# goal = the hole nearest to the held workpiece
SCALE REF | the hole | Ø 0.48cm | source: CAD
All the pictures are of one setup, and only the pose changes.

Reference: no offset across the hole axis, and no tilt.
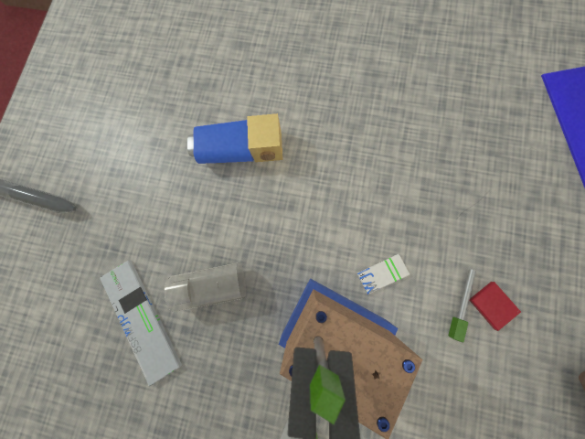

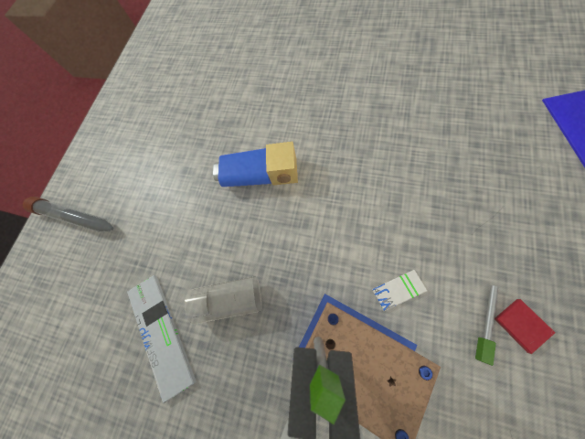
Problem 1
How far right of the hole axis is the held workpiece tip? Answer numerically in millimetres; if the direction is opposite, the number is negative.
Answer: -5.8

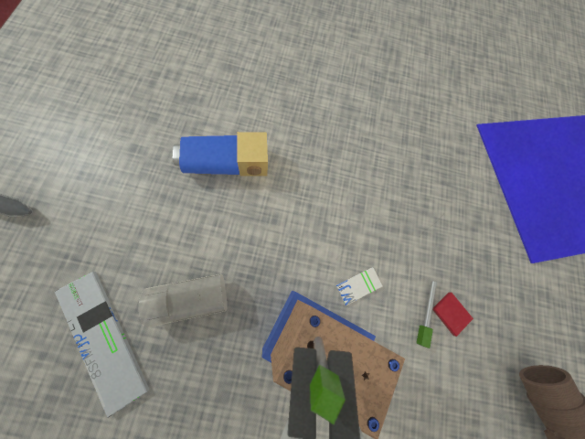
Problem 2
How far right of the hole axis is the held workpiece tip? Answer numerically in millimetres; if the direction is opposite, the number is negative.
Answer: 2.2

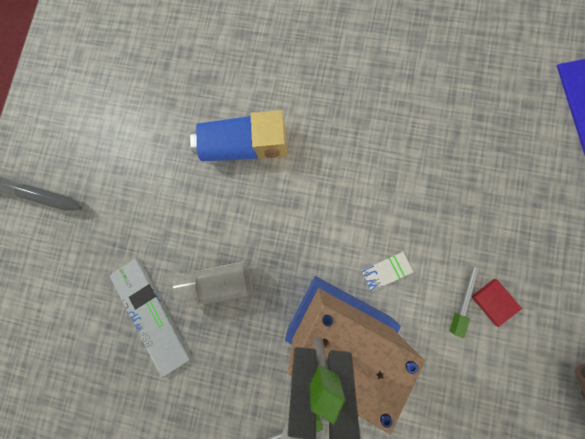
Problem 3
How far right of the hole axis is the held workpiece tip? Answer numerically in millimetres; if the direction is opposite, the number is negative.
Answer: -2.9

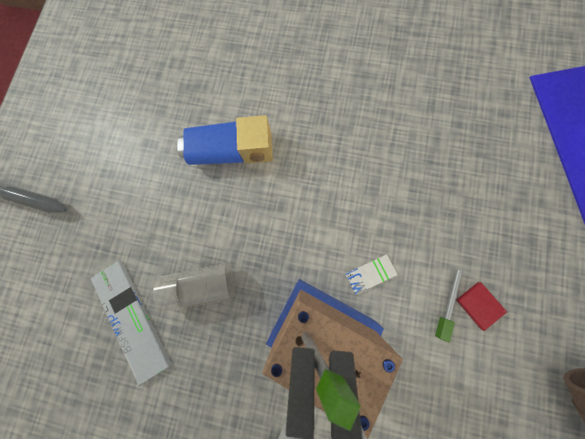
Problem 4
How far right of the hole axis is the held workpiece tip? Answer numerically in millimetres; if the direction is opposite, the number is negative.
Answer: 2.7

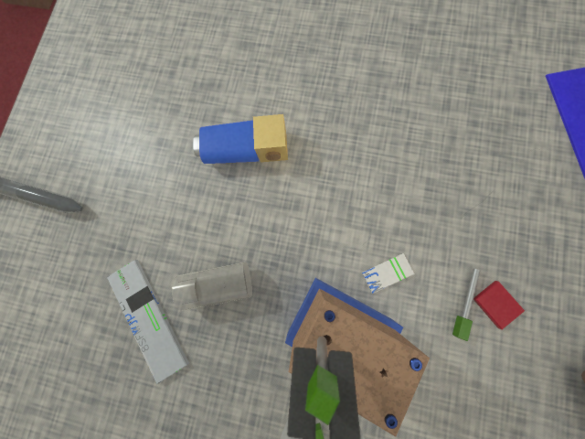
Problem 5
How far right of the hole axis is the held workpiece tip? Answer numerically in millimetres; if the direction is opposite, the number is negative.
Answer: -2.3
